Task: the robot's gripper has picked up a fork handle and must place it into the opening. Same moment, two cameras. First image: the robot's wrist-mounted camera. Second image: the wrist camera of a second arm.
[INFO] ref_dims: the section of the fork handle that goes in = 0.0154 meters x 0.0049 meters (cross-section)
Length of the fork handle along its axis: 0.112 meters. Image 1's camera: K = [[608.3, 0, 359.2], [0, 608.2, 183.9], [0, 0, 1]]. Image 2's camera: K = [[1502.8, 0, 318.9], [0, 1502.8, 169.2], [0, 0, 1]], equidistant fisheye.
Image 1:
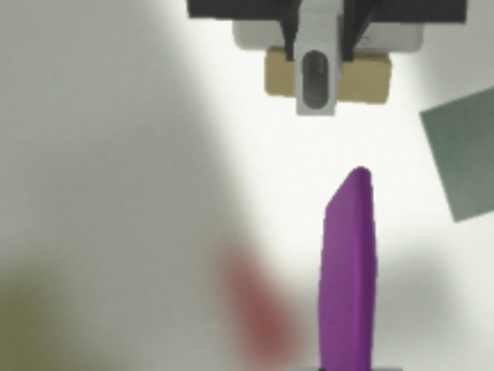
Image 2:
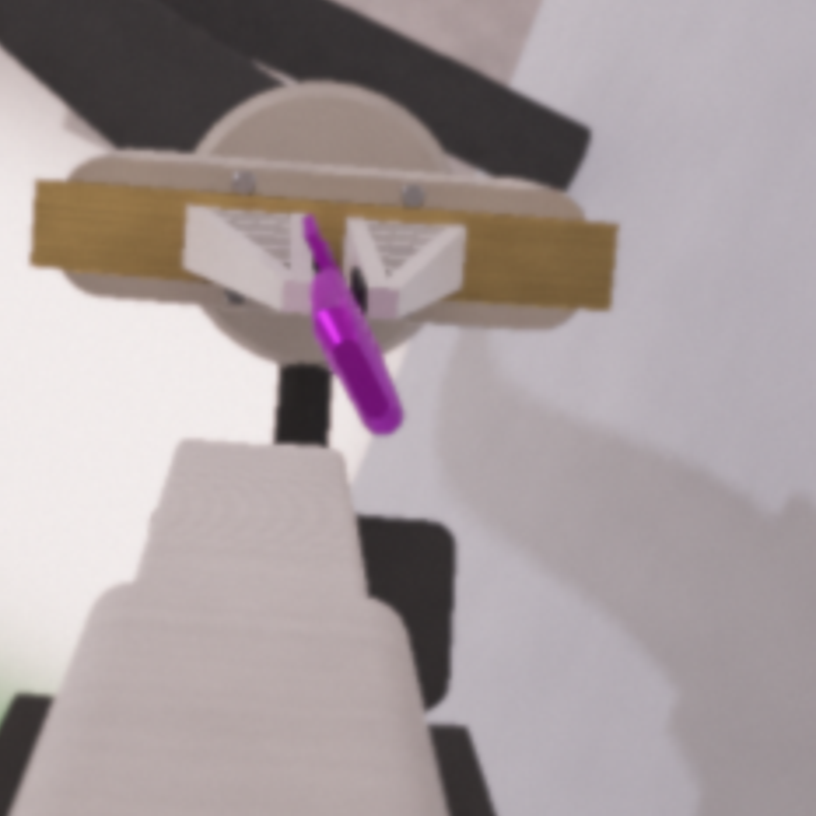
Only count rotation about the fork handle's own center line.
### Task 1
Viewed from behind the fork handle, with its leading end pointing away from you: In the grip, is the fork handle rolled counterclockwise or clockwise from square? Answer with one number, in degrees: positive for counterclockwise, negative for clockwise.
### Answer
-31.9
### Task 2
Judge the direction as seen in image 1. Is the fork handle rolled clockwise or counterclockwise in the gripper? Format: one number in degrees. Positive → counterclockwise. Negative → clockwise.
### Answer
-31.9
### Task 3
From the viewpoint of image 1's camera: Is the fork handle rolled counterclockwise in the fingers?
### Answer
No
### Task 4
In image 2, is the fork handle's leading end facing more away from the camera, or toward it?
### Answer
Toward
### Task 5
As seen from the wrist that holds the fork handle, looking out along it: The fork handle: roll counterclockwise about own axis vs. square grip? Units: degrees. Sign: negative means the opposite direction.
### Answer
-31.9
